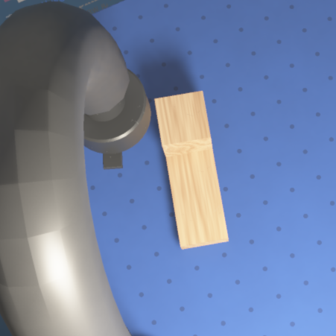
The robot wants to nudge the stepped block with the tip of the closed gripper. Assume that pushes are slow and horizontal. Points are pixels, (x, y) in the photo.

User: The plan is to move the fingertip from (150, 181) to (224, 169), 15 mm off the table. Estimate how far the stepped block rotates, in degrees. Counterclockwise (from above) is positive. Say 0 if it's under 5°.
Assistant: 47
